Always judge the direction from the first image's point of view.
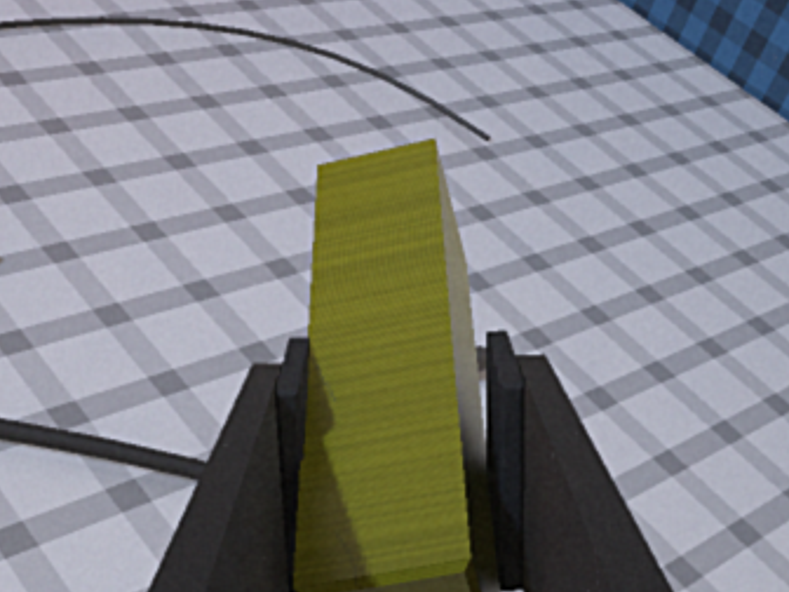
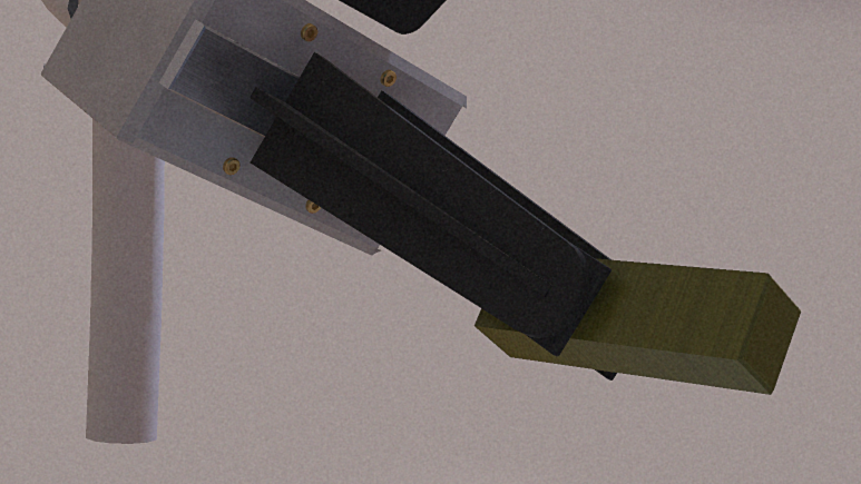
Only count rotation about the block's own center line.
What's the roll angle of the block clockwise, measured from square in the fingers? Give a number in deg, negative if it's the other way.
-12.5
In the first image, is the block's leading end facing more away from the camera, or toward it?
away
